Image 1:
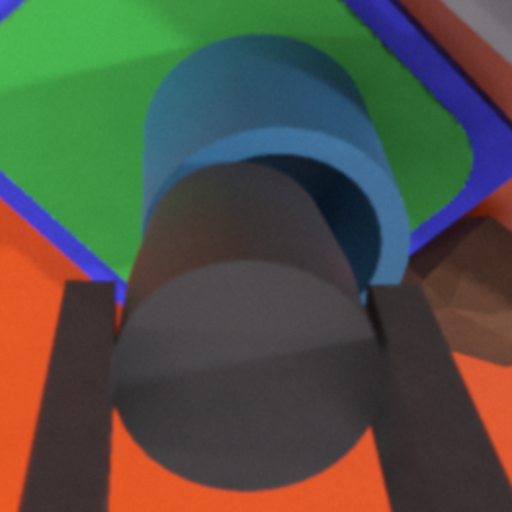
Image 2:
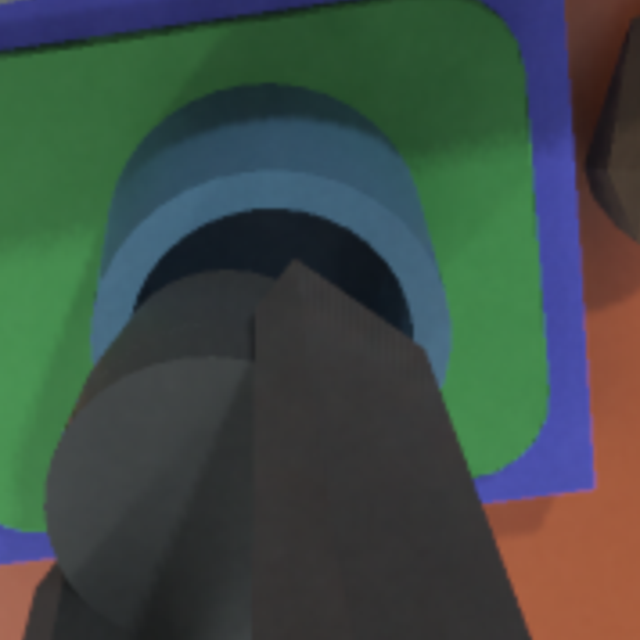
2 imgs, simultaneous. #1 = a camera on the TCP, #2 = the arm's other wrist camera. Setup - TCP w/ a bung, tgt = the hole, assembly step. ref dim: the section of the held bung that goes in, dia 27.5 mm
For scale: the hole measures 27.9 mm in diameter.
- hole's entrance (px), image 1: (275, 247)
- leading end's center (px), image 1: (235, 242)
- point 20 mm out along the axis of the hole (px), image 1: (292, 346)
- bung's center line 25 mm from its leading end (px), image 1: (245, 363)
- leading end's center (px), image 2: (229, 381)
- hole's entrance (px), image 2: (270, 344)
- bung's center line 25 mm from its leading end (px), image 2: (214, 497)
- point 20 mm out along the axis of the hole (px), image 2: (275, 432)
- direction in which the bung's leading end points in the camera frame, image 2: [0.05, -0.46, 0.89]
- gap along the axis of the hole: 0.8 mm
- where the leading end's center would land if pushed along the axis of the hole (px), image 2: (229, 377)
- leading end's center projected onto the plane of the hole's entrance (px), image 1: (235, 238)

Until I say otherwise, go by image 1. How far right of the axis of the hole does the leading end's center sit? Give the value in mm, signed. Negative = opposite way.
-5.0

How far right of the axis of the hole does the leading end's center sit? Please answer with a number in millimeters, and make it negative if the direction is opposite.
-5.0

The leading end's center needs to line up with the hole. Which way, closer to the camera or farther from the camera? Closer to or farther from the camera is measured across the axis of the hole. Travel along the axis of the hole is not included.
farther

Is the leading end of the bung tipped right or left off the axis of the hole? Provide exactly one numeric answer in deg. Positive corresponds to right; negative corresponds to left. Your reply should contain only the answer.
+1

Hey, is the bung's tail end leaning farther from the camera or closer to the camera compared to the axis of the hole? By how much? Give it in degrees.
closer, 3 degrees

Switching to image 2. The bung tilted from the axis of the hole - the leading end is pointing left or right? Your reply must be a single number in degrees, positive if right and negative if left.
+3

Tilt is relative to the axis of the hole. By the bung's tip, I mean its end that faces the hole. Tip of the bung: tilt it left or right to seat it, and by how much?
Left by 3°

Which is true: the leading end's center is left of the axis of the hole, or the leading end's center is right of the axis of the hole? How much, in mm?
left, 4.2 mm

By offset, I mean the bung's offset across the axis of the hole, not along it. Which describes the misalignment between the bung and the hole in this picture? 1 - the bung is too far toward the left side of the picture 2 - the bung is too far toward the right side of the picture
1
